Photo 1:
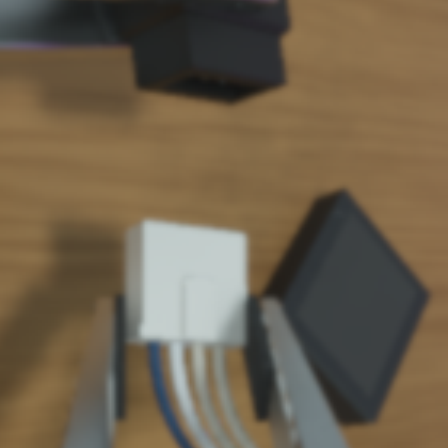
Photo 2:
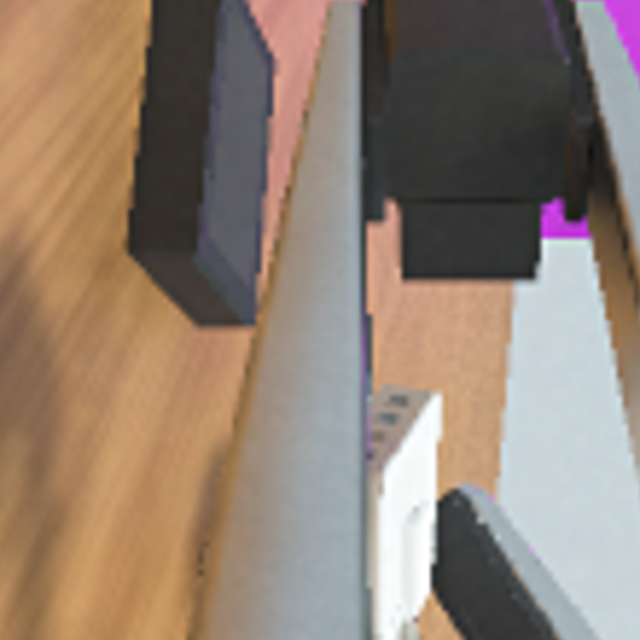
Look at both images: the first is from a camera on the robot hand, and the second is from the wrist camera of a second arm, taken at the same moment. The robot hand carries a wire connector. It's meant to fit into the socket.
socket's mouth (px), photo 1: (214, 88)
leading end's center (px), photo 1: (185, 231)
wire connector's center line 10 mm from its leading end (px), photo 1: (186, 287)
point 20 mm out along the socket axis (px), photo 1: (229, 203)
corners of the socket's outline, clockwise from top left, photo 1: (159, 88), (191, 74), (266, 88), (234, 100)
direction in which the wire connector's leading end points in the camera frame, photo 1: [0.01, -0.99, 0.16]
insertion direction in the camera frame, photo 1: [-0.13, -0.99, 0.04]
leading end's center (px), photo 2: (381, 426)
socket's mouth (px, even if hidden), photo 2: (460, 214)
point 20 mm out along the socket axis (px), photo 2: (455, 380)
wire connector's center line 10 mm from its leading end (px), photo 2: (380, 514)
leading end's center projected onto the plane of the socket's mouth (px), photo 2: (383, 231)
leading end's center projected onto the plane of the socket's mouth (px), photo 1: (168, 99)
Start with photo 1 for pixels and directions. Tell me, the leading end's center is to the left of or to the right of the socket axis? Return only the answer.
left
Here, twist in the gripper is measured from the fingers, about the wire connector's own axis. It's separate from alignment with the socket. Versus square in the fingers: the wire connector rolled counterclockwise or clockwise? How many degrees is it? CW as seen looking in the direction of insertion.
25° clockwise
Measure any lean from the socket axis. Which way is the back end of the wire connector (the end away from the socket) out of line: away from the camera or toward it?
Toward it
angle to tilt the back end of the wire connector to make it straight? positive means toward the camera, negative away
-8°
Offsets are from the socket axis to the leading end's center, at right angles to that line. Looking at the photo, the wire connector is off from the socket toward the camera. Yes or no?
No
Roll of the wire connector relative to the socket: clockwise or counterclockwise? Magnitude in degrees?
19° counterclockwise
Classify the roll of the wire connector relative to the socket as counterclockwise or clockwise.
counterclockwise
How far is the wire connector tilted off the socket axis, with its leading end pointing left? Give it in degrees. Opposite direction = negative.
-7
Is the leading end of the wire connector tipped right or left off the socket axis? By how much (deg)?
7° right
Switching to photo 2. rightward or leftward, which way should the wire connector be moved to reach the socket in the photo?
rightward
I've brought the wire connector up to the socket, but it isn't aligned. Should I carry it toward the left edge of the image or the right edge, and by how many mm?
The right edge, 7.6 mm
